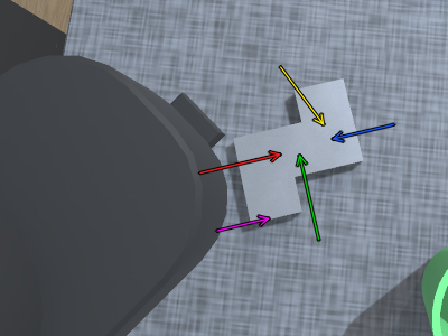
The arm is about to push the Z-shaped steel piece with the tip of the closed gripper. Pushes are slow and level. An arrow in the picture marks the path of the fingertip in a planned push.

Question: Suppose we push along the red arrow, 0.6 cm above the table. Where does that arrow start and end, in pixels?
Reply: From (199, 173) to (279, 154)

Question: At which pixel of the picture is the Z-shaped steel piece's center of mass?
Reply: (298, 150)

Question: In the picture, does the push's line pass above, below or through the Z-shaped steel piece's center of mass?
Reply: Through it

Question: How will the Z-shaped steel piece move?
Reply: It slides along with almost no turn.
